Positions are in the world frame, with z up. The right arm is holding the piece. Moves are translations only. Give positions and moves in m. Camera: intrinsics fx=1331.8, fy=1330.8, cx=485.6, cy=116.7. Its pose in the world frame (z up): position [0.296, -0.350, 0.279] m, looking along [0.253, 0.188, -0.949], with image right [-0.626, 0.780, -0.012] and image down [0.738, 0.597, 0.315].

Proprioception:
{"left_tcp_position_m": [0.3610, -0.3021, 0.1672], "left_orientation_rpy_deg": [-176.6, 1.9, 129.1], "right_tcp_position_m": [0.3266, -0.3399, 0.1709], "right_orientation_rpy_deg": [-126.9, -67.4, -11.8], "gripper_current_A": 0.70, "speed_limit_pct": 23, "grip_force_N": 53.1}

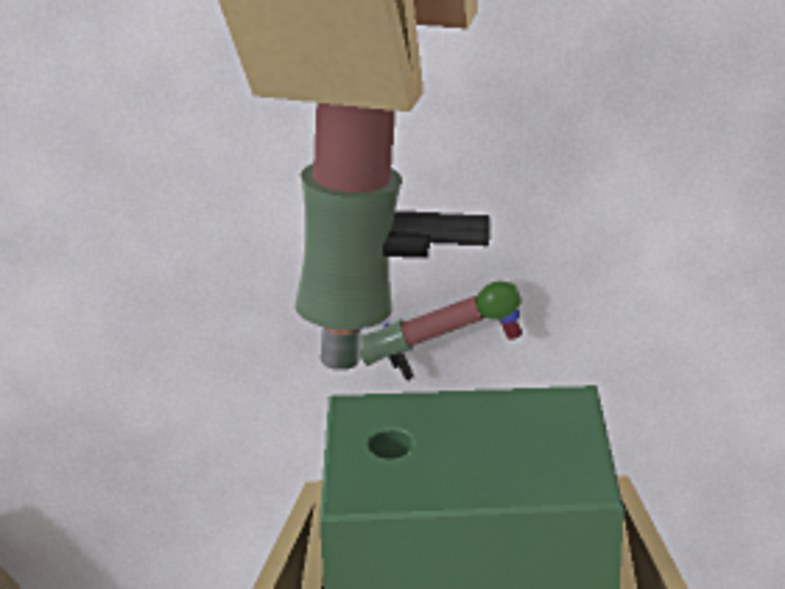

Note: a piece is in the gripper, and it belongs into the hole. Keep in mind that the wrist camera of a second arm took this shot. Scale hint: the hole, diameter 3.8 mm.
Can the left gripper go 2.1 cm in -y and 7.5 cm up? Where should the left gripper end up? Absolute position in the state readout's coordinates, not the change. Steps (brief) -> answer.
Now at [0.3610, -0.3021, 0.1672]
Move by [0.0000, -0.0210, 0.0750]
x: 0.3610 + 0.0000 = 0.3610
y: -0.3021 - 0.0210 = -0.3231
z: 0.1672 + 0.0750 = 0.2422
Final answer: [0.3610, -0.3231, 0.2422]
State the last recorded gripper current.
0.70 A
